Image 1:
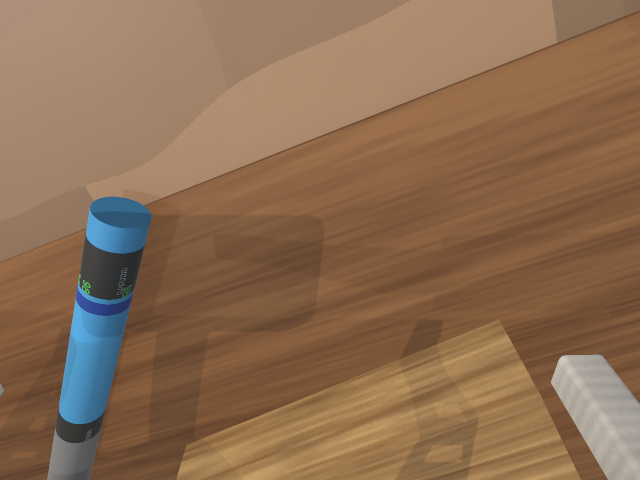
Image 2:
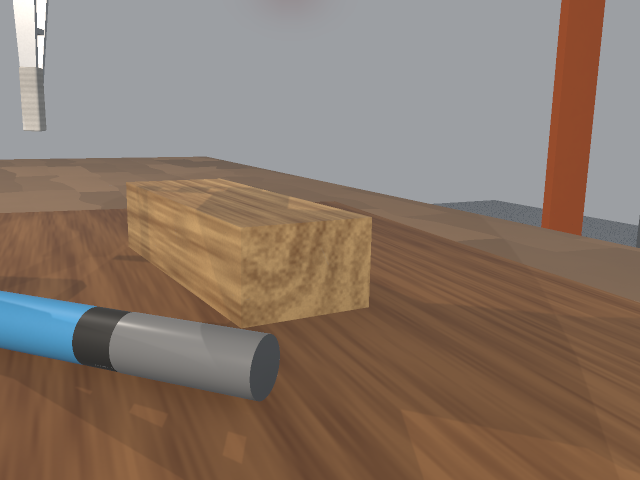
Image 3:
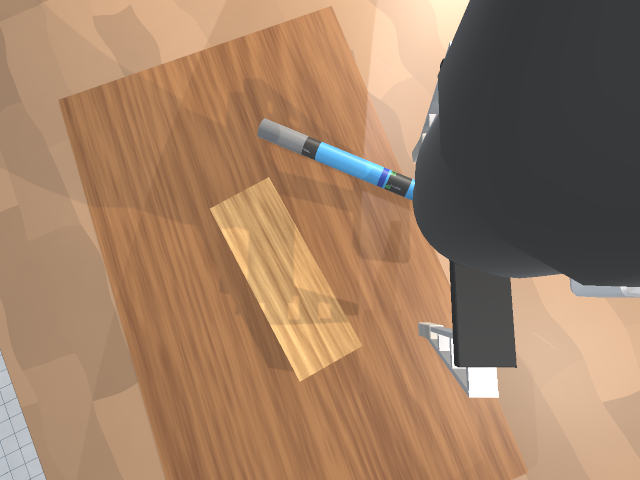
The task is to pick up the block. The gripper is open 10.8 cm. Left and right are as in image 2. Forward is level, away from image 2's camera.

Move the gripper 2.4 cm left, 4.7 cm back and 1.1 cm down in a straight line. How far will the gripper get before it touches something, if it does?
All the way
